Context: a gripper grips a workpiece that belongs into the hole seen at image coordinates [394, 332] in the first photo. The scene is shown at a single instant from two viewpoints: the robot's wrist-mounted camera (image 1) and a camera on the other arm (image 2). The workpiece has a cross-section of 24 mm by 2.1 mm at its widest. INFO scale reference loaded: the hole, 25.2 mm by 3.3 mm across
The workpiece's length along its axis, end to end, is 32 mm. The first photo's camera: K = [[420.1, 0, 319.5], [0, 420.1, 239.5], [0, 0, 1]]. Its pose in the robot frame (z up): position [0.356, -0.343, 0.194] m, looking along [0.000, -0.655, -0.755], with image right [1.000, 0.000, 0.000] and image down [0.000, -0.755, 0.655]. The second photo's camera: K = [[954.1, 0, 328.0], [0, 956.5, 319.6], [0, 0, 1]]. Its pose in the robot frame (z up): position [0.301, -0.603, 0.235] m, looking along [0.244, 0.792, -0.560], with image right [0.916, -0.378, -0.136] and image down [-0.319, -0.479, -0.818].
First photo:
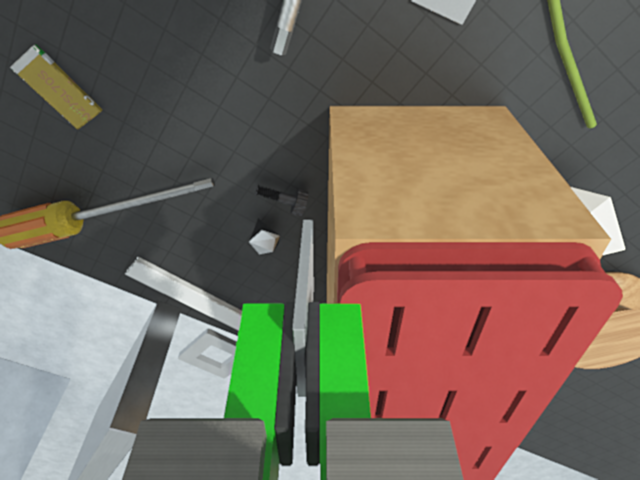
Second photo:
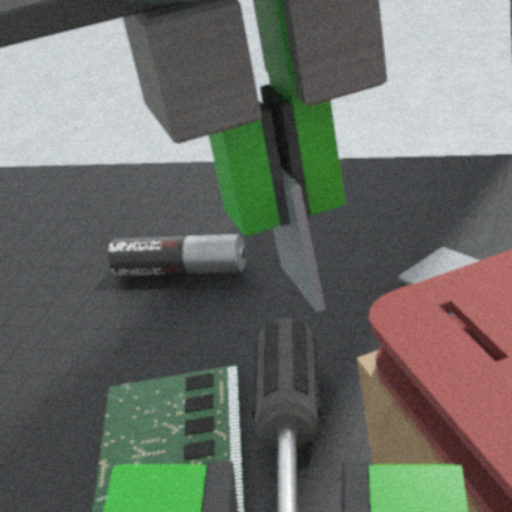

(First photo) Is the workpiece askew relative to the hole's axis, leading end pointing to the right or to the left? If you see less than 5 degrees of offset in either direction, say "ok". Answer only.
ok
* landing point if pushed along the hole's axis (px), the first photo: (309, 251)
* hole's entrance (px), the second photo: (472, 329)
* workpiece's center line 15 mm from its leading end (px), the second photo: (290, 233)
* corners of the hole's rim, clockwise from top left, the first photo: (393, 306), (405, 306), (395, 355), (385, 355)

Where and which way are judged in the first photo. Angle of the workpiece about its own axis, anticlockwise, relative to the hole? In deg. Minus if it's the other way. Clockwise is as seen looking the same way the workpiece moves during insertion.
0.0
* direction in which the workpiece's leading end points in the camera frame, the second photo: [0.16, 0.81, 0.57]
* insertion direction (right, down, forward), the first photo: [0.00, -0.66, 0.76]
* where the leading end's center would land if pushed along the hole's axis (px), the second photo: (303, 294)
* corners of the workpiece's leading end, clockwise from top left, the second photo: (281, 267), (289, 264), (325, 310), (317, 313)
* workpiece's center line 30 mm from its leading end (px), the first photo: (301, 358)
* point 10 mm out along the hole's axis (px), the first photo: (399, 360)

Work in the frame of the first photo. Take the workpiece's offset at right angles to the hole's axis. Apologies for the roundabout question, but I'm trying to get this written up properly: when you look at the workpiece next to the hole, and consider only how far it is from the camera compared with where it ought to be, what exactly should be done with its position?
Move it farther from the camera

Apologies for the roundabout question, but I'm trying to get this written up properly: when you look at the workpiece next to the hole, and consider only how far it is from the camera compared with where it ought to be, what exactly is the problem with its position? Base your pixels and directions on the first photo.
It's too close to the camera
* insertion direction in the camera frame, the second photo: [0.14, 0.82, 0.56]
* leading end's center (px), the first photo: (308, 256)
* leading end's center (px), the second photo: (302, 287)
